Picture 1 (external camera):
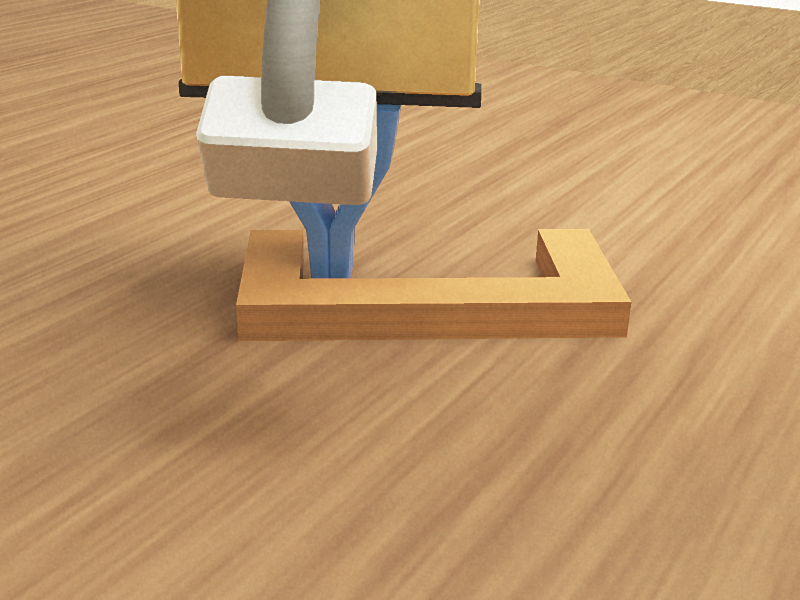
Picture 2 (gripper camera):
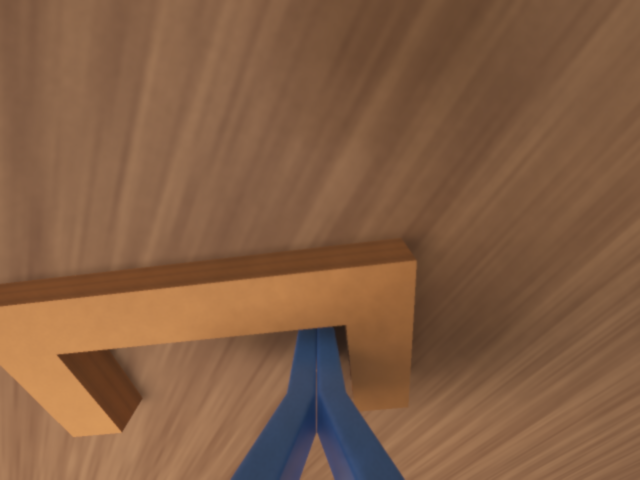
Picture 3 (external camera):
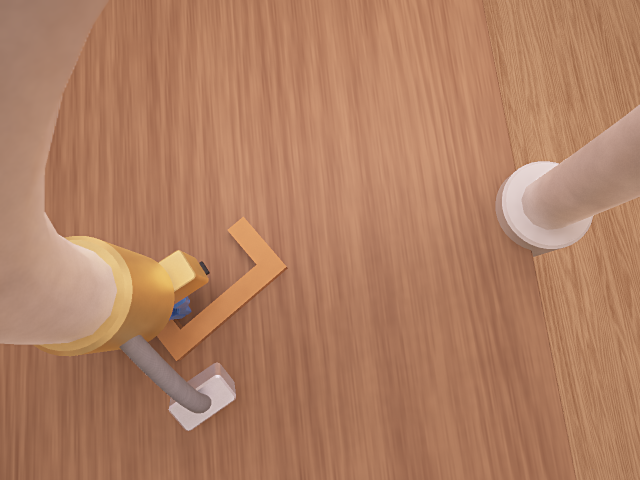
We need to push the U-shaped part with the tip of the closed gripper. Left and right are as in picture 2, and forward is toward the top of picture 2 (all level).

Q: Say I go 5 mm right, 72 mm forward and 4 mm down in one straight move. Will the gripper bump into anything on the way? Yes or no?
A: Yes
